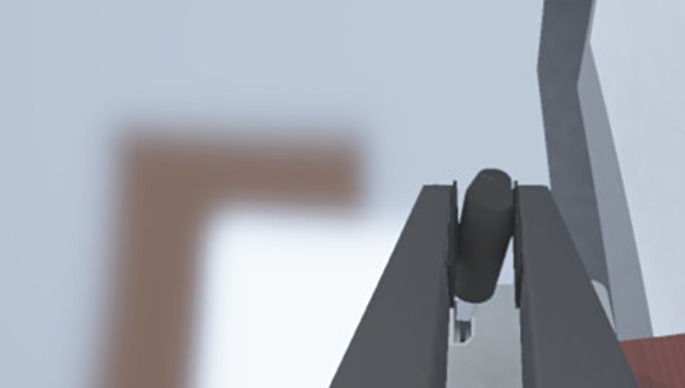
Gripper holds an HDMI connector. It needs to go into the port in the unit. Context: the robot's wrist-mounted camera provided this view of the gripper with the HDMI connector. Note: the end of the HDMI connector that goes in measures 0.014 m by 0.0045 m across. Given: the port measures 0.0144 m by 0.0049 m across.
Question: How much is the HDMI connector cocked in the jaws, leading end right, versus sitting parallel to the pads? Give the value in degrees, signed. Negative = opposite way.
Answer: -9
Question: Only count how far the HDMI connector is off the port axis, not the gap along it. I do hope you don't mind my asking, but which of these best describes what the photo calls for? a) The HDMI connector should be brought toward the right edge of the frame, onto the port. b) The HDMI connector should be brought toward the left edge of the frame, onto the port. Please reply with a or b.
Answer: b
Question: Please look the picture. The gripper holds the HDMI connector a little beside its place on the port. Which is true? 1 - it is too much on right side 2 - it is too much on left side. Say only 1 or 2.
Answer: 1
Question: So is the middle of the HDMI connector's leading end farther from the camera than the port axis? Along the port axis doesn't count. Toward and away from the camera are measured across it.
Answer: no
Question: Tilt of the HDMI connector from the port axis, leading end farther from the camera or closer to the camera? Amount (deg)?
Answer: farther, 2 deg
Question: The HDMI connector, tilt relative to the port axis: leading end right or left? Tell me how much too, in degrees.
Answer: left, 9 deg
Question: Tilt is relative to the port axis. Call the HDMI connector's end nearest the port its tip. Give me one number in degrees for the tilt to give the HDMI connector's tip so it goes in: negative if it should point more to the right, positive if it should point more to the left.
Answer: -9°
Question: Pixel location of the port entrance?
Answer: (462, 321)
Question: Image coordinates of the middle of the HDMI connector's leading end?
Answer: (467, 297)
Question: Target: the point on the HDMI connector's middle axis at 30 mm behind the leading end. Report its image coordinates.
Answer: (488, 213)
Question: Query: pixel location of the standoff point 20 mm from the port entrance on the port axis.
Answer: (460, 277)
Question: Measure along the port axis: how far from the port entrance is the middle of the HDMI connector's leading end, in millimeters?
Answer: 21 mm
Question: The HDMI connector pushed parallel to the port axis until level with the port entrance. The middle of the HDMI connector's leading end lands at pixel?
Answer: (468, 342)
